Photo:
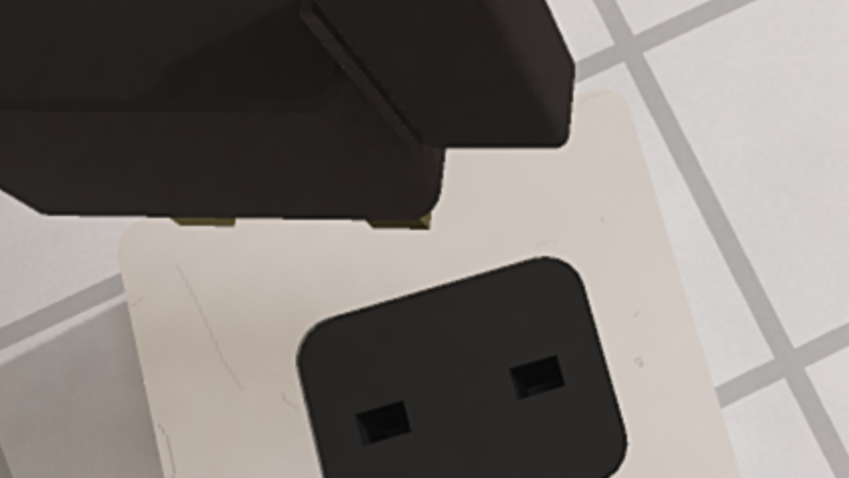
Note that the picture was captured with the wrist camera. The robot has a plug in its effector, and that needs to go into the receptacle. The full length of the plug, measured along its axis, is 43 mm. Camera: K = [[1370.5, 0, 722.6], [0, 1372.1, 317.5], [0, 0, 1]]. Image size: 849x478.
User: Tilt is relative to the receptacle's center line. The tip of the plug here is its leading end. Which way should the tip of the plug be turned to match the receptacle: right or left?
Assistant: Left

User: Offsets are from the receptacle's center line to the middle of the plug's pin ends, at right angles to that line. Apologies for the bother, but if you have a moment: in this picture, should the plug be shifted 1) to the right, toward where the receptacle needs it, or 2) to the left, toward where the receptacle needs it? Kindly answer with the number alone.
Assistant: 1

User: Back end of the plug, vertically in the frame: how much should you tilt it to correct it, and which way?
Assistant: 3.5°, down

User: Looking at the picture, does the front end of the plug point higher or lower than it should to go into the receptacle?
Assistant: lower

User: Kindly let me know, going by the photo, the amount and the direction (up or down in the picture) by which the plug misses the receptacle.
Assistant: Up, 14 mm

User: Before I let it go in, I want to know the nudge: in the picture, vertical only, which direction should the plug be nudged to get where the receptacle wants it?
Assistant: Down

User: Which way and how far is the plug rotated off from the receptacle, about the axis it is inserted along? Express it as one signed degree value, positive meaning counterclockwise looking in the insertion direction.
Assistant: -19.6°
